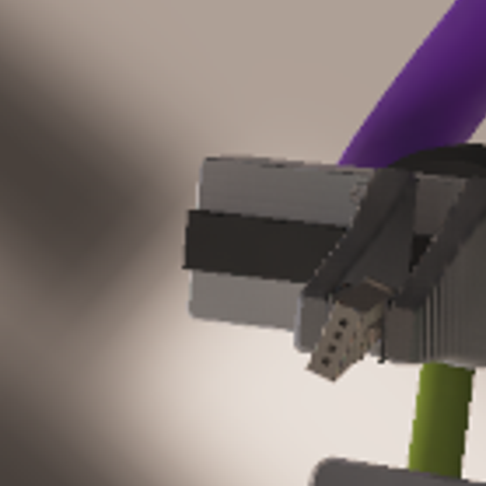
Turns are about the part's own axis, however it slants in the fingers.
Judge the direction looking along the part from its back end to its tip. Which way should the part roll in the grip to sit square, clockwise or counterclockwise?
clockwise
